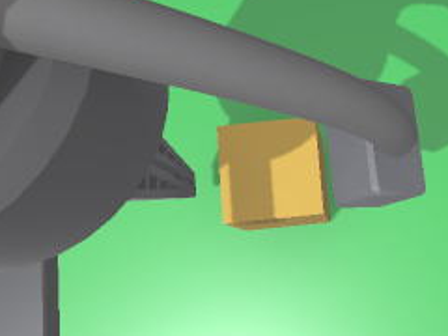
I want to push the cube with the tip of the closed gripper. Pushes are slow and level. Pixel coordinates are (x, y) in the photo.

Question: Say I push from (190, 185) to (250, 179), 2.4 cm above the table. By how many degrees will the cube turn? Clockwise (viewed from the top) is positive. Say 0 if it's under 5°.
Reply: 0
